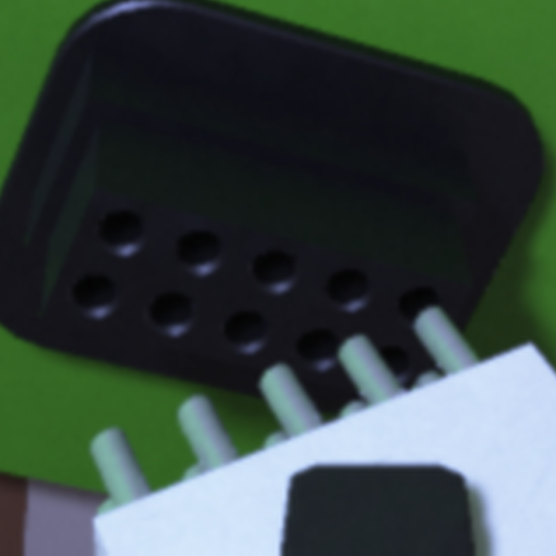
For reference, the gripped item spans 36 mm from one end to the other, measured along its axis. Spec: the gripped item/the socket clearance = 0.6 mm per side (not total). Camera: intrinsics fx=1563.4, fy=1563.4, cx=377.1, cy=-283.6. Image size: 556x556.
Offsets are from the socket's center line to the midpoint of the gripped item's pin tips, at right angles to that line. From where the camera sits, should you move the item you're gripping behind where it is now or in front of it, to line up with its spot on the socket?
In front

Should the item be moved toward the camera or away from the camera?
toward the camera

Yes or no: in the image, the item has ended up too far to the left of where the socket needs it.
No

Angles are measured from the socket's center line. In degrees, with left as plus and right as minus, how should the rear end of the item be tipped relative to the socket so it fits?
+21°

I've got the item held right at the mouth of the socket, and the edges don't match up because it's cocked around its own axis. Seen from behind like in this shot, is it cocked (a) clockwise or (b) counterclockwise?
b
